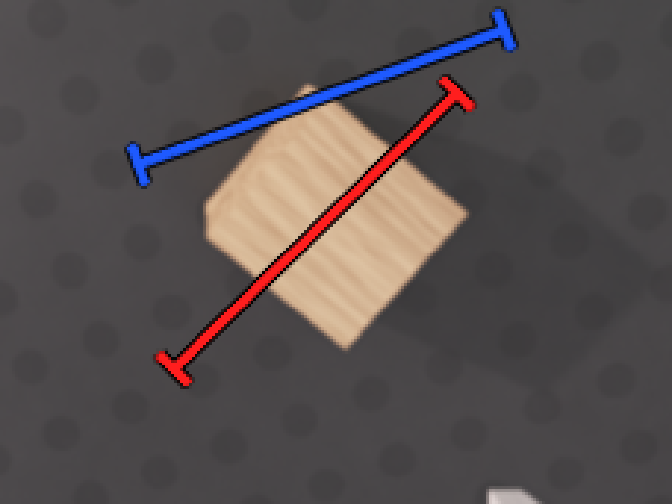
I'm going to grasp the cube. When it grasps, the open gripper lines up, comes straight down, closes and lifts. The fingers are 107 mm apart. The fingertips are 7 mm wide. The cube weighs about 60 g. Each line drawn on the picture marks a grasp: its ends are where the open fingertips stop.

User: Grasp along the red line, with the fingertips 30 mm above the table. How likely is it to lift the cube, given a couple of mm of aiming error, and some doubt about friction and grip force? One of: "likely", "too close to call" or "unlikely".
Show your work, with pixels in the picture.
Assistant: Open fingertips: (173, 368) and (456, 93)
Way in: clear.
The fingers overlap it by 16 mm from their tips.
Width at the pads: 46 mm
Once gripped, the pads press on it head-on.
Weight: about 60 g
Center of mass: (325, 208), 2 mm horizontally from the middle of where it's gripped
The pads can hold that.
Answer: likely
